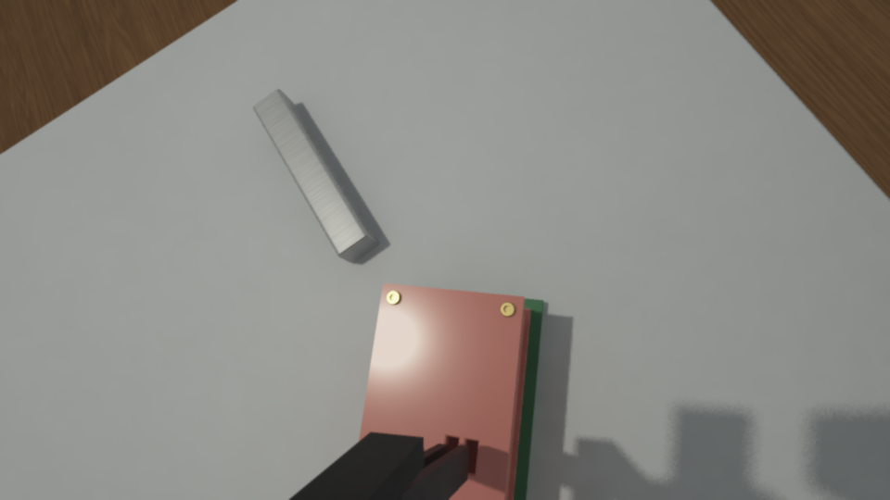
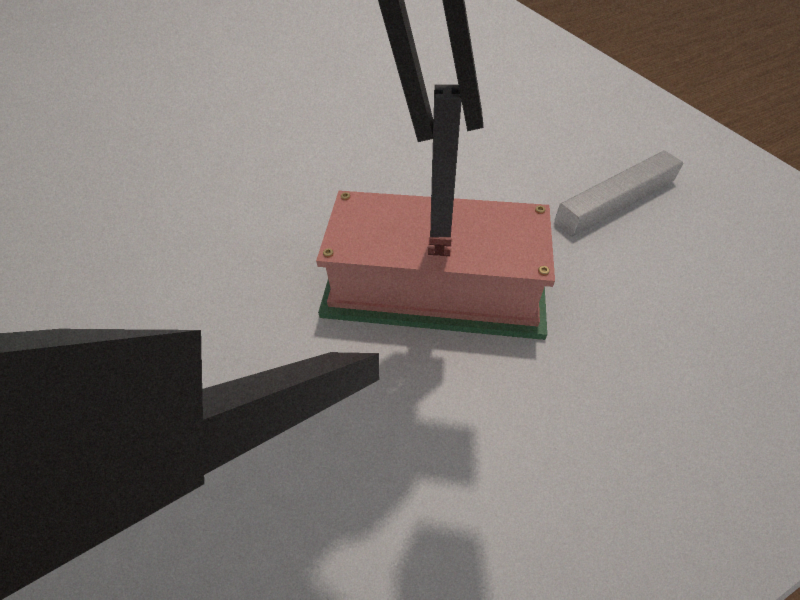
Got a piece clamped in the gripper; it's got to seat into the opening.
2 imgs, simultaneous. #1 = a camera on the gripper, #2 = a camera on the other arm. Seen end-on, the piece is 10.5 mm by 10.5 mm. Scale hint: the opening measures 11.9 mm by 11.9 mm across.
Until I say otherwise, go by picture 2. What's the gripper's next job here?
Turn the piece 4.6° clockwise, as seen from its rear end. Then guide it straight in.
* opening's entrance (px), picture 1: (460, 456)
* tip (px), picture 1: (453, 461)
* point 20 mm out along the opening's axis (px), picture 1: (448, 465)
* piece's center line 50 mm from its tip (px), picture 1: (411, 492)
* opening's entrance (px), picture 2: (439, 246)
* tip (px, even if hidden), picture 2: (440, 230)
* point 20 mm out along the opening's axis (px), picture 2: (440, 219)
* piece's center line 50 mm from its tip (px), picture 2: (444, 147)
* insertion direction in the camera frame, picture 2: [0.03, 0.59, 0.80]
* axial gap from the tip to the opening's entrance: 11.8 mm
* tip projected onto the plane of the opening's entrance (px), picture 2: (439, 246)
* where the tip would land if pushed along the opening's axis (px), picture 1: (460, 455)

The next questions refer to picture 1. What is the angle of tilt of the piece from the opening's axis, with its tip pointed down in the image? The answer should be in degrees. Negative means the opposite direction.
0.0
